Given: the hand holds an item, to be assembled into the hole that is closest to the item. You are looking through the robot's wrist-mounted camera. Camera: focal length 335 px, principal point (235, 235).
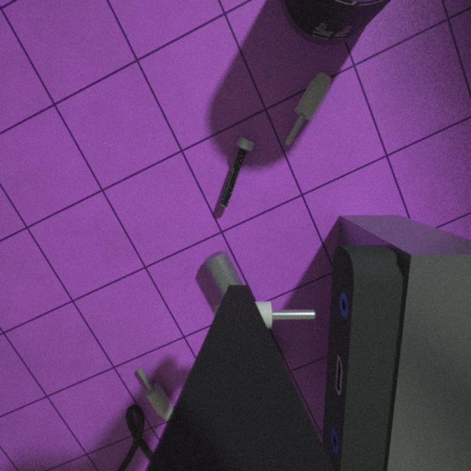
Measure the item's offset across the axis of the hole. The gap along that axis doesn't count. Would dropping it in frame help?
No
